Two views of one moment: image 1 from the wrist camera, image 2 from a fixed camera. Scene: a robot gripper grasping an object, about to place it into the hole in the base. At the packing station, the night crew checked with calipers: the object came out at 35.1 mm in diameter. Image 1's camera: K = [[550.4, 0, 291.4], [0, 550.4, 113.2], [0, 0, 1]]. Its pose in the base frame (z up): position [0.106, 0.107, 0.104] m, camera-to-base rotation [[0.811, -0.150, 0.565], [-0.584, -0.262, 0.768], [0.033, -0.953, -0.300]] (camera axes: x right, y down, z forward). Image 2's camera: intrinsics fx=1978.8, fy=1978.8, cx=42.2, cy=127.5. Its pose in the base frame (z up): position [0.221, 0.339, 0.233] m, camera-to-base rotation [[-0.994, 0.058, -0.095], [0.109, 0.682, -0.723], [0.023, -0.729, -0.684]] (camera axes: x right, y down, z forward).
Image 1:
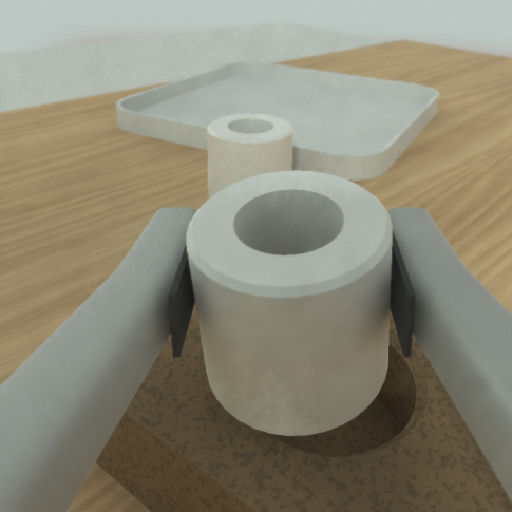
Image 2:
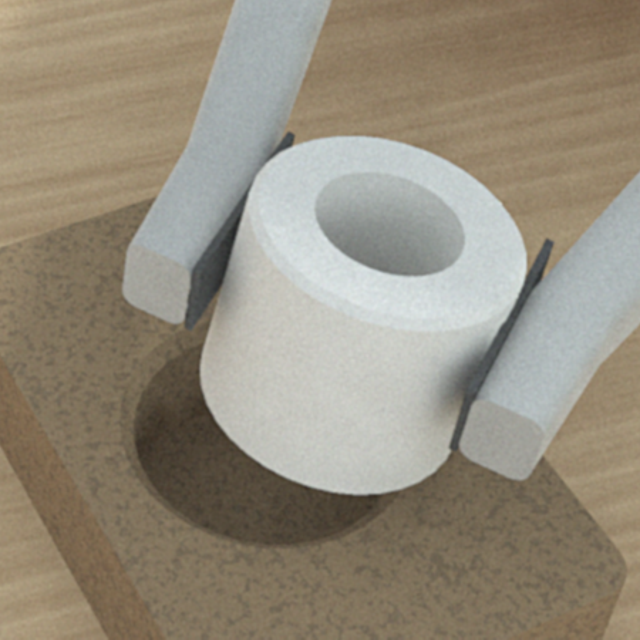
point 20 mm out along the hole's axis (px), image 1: (333, 286)
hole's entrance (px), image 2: (265, 425)
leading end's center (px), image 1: (296, 350)
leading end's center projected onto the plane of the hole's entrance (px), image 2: (322, 427)
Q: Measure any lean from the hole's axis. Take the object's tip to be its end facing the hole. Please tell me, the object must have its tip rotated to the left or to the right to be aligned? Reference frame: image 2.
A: To the right.
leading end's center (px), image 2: (329, 390)
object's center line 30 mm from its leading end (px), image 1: (288, 222)
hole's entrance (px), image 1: (328, 370)
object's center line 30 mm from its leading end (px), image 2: (388, 226)
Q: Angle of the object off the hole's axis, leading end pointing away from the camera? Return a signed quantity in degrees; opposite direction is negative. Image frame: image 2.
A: -5.2
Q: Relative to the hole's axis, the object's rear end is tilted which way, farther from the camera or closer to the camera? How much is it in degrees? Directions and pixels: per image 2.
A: farther, 5.2°
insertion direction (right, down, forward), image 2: [-0.02, 0.73, 0.68]
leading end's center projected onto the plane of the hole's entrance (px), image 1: (295, 382)
